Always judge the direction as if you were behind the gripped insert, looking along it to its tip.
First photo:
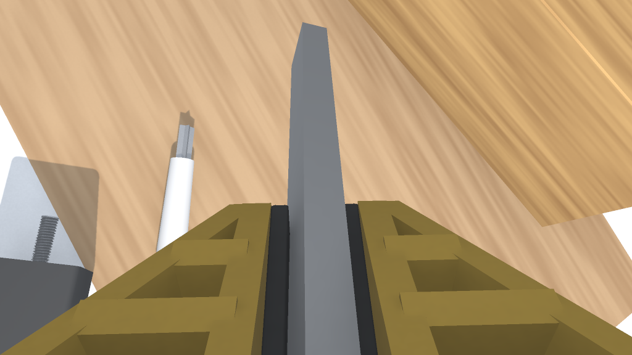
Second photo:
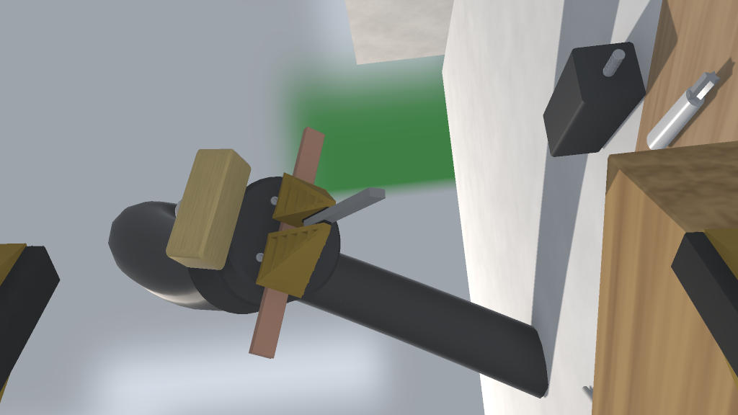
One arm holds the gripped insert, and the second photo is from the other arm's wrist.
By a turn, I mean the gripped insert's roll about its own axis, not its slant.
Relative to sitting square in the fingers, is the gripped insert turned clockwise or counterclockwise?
Clockwise

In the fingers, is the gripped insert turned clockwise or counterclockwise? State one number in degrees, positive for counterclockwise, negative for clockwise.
-15

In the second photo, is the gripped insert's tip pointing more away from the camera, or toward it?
Toward
